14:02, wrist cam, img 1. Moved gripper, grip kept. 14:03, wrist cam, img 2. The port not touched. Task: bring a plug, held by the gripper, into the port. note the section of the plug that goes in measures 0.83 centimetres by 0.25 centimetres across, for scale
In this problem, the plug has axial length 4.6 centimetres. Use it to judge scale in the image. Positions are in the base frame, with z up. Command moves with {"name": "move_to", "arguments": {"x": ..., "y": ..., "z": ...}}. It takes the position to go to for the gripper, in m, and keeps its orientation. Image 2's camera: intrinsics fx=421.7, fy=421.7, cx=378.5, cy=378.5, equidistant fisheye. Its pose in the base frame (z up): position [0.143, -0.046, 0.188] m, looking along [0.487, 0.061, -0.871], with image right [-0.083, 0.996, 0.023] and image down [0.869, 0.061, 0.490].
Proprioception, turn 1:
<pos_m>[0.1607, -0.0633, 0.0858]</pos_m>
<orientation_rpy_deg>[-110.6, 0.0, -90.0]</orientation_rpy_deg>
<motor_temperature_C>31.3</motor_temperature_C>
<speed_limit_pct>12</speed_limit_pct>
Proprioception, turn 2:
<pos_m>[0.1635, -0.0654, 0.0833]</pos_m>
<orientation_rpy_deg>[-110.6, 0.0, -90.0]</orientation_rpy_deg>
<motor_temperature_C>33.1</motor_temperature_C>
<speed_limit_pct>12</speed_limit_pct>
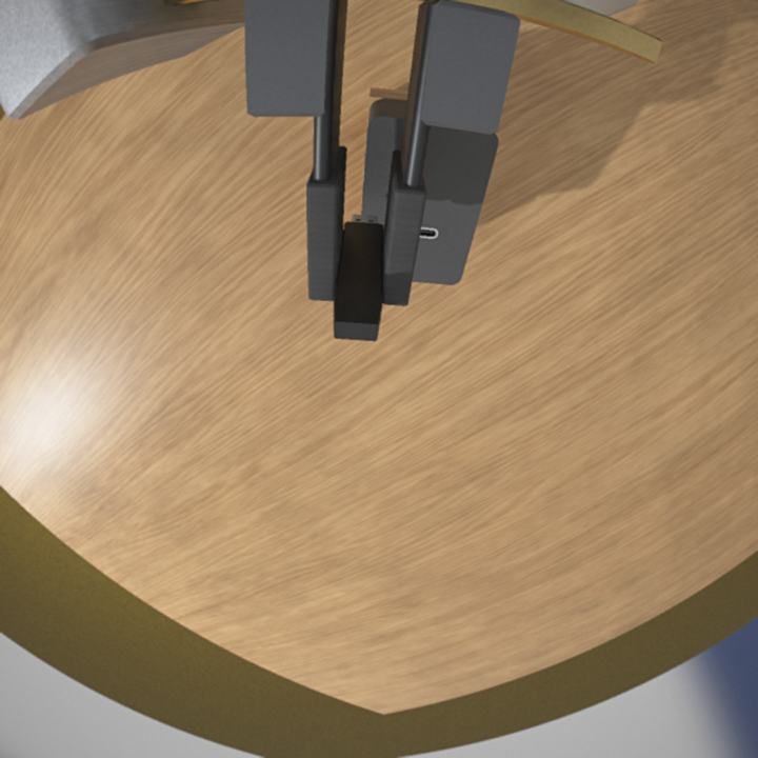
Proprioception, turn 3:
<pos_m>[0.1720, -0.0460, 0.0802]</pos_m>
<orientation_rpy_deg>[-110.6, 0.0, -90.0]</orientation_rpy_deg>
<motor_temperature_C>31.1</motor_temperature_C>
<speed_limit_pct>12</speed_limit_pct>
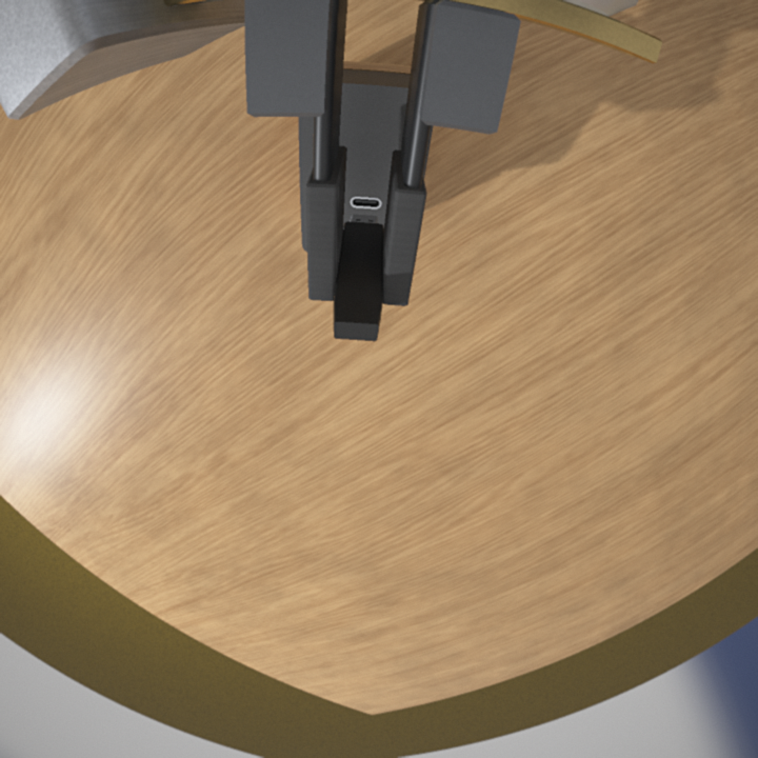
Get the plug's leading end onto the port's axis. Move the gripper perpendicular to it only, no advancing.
{"name": "move_to", "arguments": {"x": 0.1720, "y": -0.0460, "z": 0.0802}}
